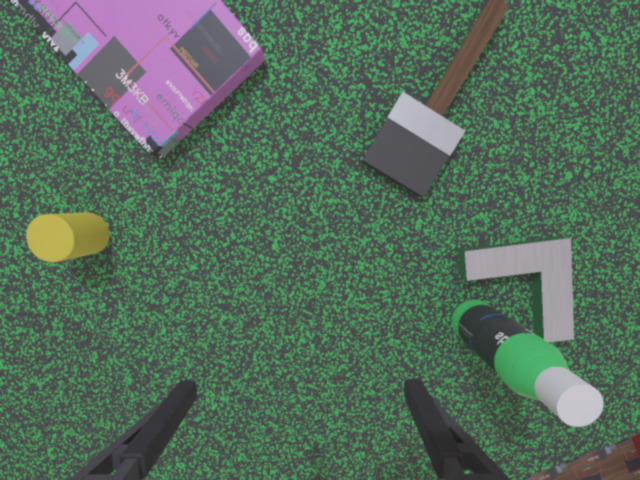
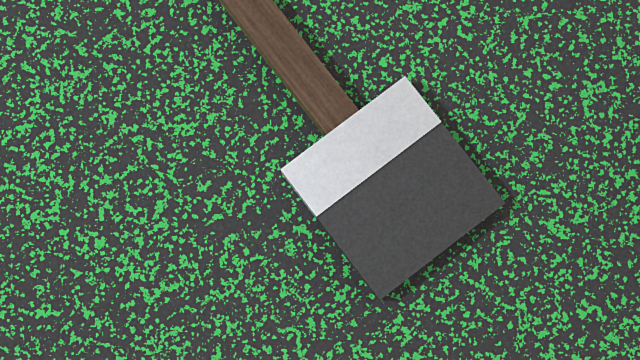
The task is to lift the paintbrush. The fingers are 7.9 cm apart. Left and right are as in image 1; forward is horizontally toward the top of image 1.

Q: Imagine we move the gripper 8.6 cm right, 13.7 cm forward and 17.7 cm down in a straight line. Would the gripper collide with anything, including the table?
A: No.
